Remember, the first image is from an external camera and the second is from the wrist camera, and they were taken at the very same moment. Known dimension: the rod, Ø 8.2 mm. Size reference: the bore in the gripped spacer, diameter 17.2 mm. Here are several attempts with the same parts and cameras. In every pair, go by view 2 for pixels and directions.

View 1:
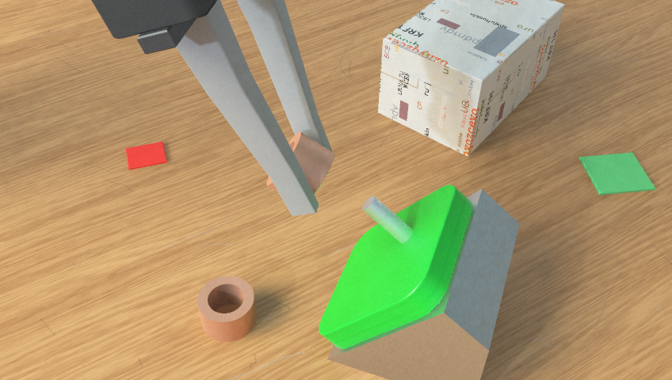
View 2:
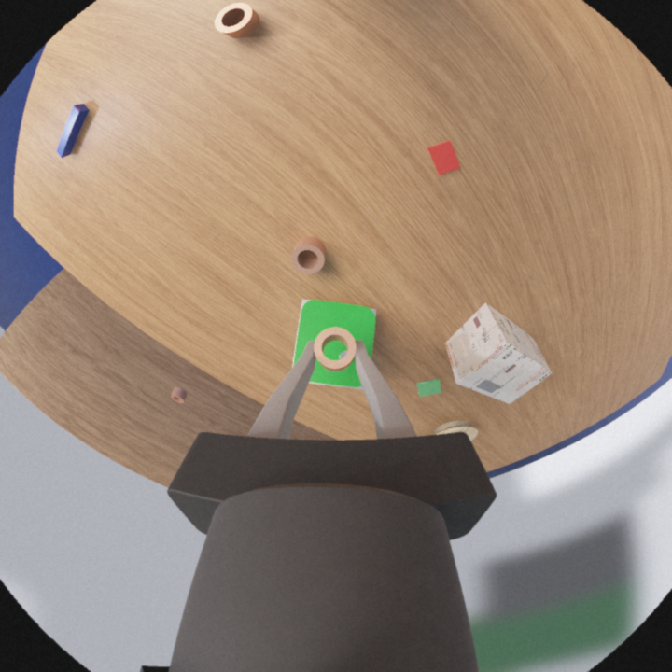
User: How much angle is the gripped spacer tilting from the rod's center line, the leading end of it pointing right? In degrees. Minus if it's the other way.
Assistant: 5

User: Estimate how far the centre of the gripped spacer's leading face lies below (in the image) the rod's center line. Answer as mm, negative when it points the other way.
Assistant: -0.9

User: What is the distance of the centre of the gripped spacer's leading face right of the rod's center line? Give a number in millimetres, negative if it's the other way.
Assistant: -9.8

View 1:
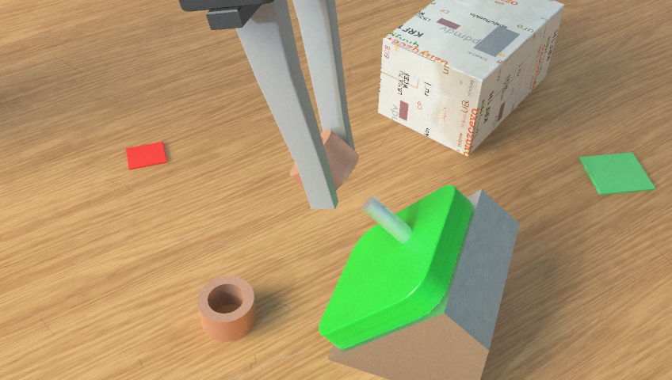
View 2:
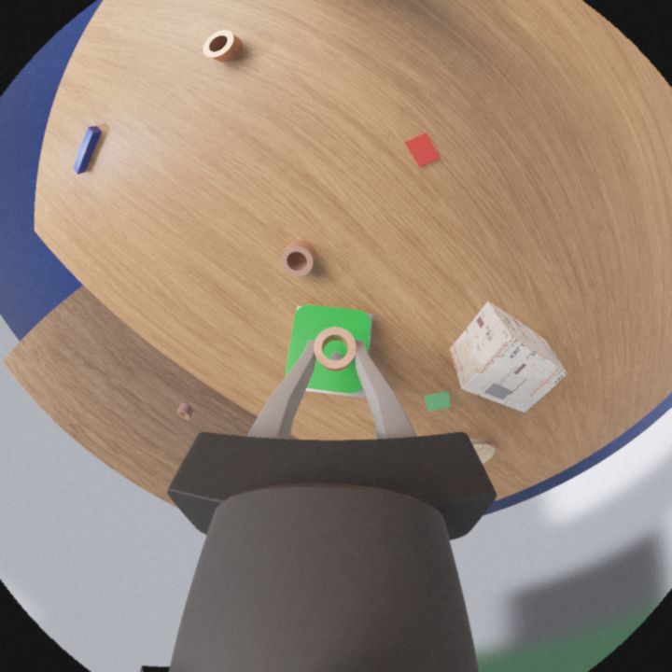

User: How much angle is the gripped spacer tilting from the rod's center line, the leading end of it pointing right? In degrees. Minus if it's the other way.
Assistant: 0

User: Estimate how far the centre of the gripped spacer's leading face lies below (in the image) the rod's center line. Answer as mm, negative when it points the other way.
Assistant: 0.0

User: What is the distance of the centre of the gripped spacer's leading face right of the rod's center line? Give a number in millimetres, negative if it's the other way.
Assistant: 0.0

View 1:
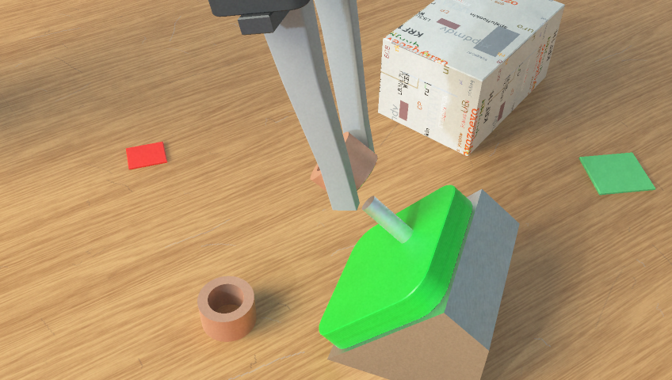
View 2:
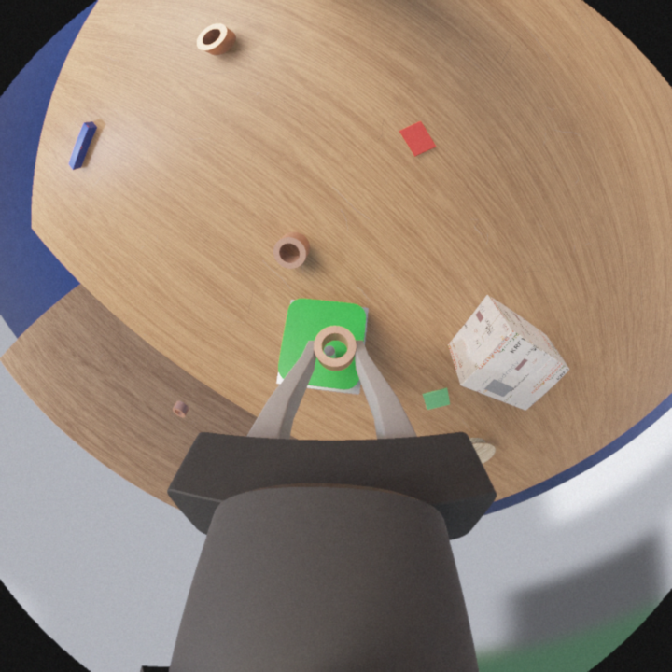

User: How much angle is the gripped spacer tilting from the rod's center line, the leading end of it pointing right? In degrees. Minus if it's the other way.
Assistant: 0

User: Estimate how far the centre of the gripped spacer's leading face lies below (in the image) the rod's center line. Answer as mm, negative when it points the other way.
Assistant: 3.0

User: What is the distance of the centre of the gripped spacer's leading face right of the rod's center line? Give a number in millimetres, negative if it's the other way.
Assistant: 4.9

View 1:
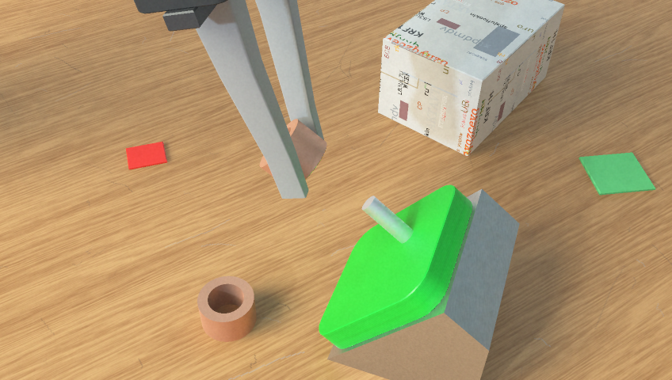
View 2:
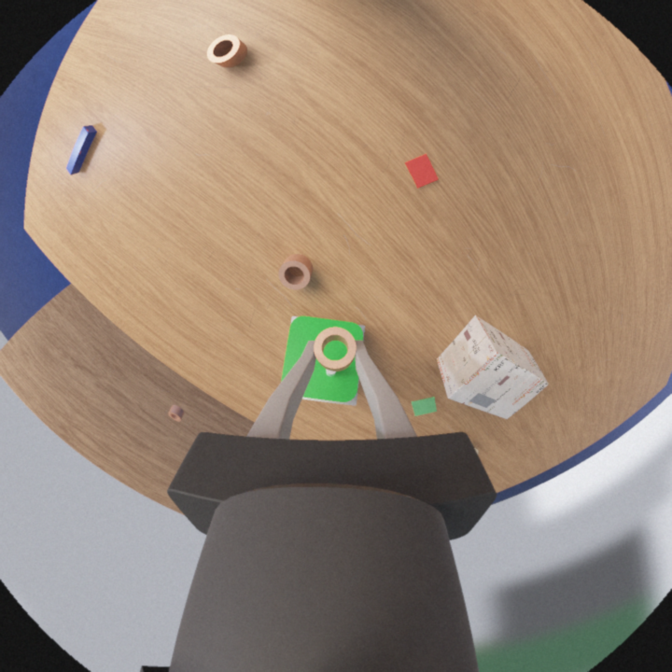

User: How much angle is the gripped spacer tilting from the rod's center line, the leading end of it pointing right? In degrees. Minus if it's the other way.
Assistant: 4

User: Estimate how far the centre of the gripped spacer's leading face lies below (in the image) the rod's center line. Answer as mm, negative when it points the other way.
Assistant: -8.4

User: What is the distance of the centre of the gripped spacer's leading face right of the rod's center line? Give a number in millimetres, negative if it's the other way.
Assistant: 2.4

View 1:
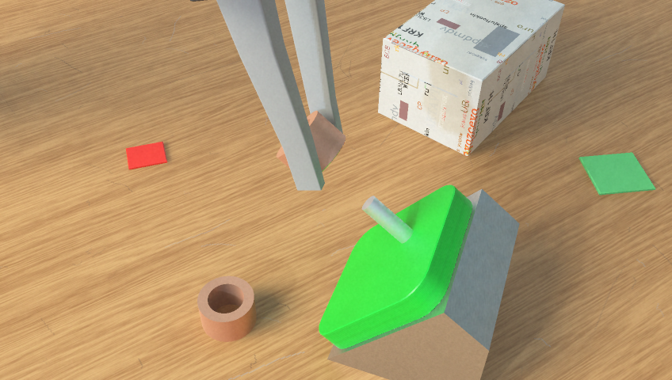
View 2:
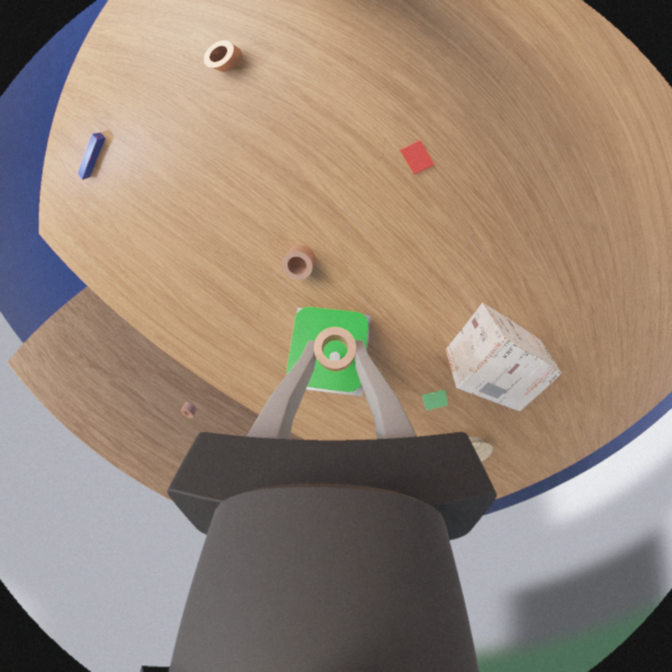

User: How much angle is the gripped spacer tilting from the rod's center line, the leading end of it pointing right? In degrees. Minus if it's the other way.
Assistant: 0

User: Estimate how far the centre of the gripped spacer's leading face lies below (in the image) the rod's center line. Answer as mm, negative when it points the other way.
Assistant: 1.5

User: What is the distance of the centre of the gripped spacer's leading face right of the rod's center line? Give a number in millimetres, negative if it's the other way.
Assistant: 1.7

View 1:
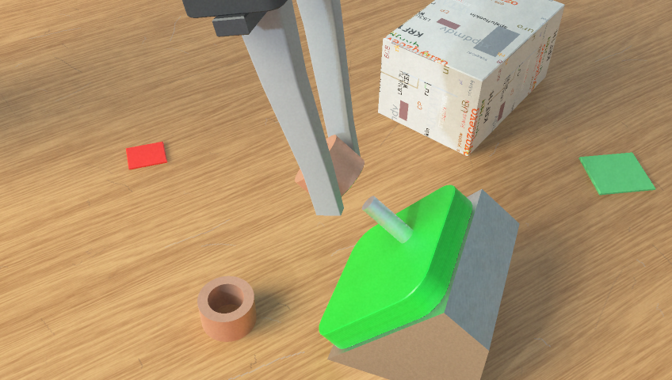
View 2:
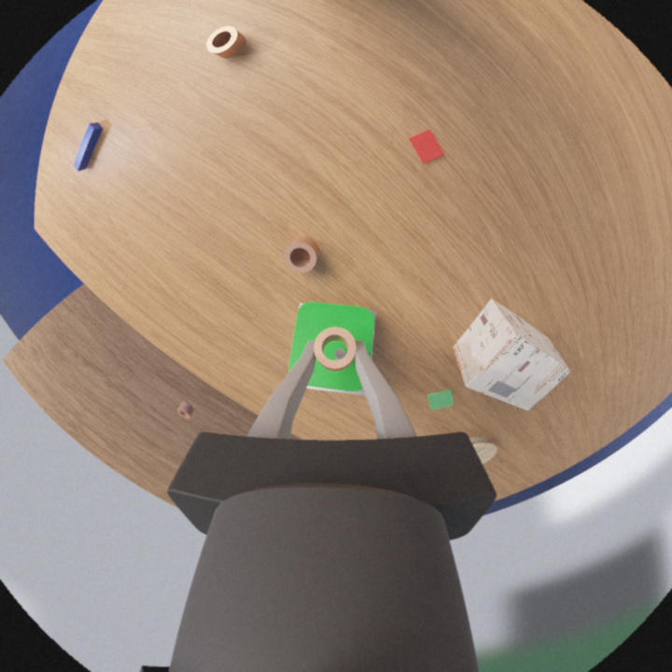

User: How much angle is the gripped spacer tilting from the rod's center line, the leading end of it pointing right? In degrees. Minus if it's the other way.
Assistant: 0

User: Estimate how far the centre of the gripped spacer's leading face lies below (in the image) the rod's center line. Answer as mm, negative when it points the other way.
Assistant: 1.7

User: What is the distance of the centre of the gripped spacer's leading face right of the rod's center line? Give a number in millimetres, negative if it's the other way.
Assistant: -2.9
